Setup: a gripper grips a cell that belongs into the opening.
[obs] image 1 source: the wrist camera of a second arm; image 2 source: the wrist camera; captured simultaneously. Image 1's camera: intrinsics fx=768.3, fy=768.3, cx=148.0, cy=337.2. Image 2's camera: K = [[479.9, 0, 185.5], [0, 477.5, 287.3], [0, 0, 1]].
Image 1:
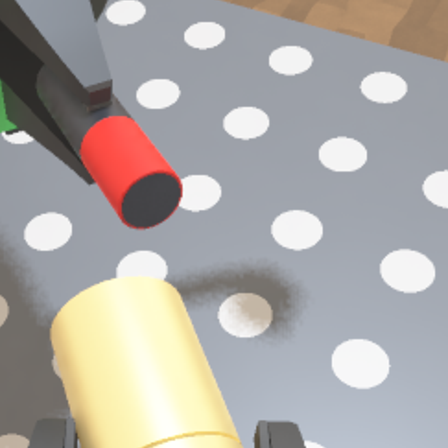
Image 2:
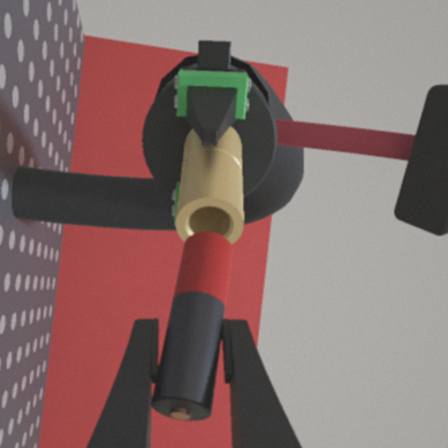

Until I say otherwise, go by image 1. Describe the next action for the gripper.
Tilt the cell's back end 9 degrees to the right and 3 degrees toward the viewer, pivoting on its tip. Shift the cell 14.1 mm to the left and 3.8 mm toward the viewer. Then guide it straight in.
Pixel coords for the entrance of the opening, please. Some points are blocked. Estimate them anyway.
(117, 322)
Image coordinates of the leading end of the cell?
(151, 201)
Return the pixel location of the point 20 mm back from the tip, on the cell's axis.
(112, 147)
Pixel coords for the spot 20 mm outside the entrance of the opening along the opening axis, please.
(89, 241)
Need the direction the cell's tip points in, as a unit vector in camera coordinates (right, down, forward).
[0.41, 0.68, -0.60]
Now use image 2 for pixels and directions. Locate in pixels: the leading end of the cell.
(208, 247)
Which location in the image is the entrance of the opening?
(209, 225)
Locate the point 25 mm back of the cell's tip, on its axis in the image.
(196, 319)
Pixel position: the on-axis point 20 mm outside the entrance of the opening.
(207, 265)
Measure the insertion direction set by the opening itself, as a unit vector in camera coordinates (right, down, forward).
[0.06, -0.73, 0.68]
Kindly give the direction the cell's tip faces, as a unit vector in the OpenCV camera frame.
[0.16, -0.81, 0.57]
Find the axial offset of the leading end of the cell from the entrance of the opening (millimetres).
27.5
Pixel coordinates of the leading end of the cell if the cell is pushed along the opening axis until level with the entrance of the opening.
(211, 191)
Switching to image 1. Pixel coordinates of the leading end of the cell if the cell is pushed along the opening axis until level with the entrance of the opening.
(196, 305)
